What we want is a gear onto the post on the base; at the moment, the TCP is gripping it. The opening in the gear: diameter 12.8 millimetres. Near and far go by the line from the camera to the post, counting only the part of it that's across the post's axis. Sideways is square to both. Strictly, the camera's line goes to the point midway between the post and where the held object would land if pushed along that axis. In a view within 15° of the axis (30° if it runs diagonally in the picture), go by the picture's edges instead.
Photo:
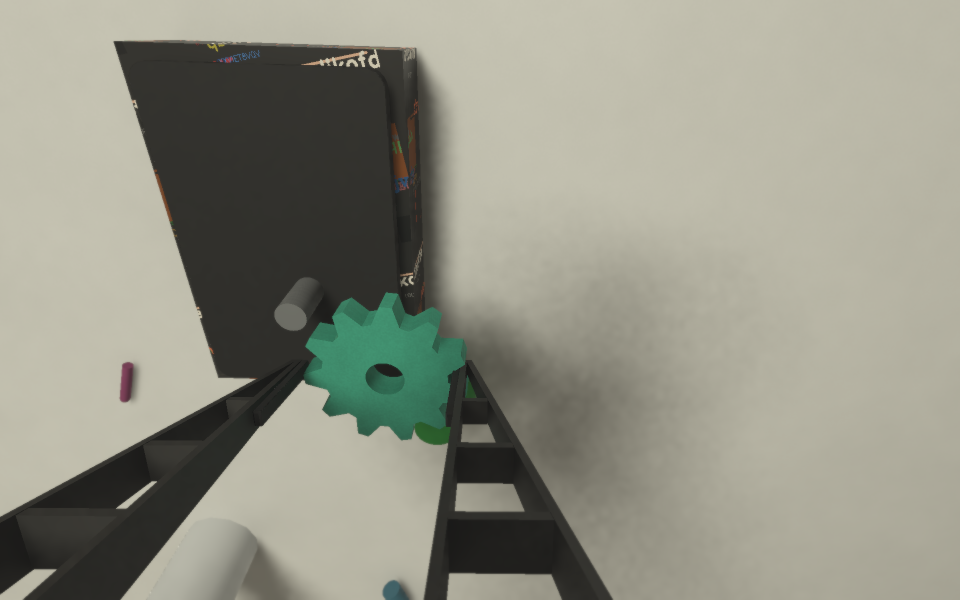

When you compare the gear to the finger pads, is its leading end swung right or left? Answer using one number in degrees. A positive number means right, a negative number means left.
2
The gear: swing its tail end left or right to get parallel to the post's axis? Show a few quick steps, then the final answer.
Leading end at (391, 362)
10 mm back along its center line: (384, 380)
If it were straight, that would be at (385, 381)
The difference has a component of 1.3 px left
At about 3.09 px/mm, that's 1.3 / 3.09 = 0.4 mm
Its tail end leans asin(0.4 / 10) = 2° that way, so its leading end points right
Answer: right
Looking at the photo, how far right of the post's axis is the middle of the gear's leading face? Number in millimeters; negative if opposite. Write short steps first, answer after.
Leading end at (391, 362), post at (290, 317)
Gap along the axis ≈ 12.2 mm
Pushed straight on, it lands at (397, 341)
Its miss has a component of 106.7 px right
Scale that way ≈ 2.85 px/mm
Offset = 106.7 / 2.85 = 37.4 mm
Answer: 37.4
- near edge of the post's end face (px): (295, 305)
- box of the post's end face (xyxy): [274, 303, 306, 330]
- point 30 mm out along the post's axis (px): (253, 370)
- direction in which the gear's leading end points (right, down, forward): [0.05, -0.47, 0.88]
